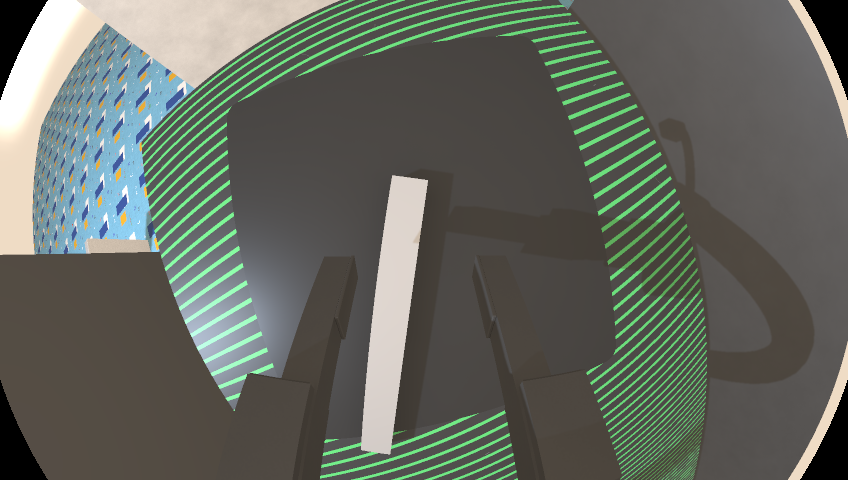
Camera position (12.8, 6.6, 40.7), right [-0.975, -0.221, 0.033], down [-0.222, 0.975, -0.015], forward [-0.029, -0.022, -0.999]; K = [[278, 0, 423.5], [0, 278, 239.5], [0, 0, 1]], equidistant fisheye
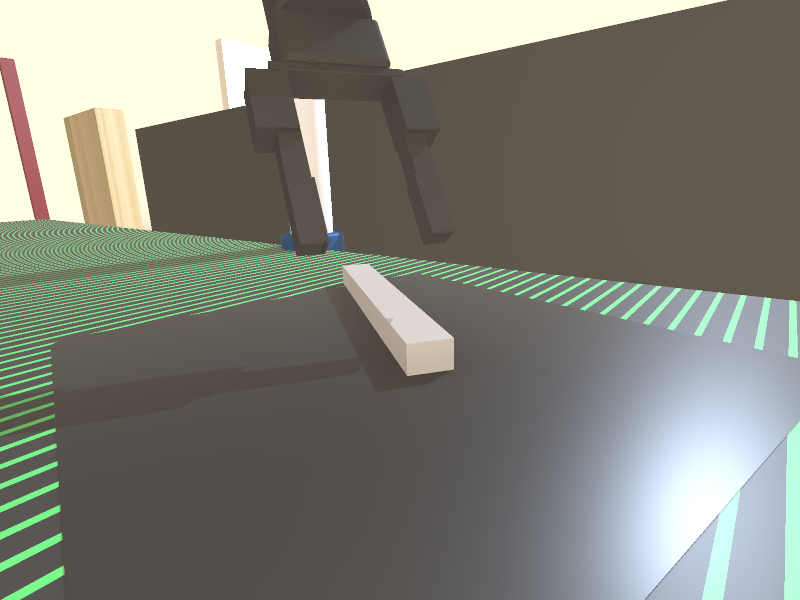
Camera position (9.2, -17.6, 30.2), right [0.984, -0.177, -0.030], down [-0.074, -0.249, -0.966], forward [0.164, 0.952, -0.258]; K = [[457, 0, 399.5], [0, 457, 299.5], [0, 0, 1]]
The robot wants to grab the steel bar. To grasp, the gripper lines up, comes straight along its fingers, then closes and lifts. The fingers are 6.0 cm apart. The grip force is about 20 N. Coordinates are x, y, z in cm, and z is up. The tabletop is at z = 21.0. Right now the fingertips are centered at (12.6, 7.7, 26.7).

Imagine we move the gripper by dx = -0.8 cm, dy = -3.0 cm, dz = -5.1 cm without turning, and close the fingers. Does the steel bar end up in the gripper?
No.
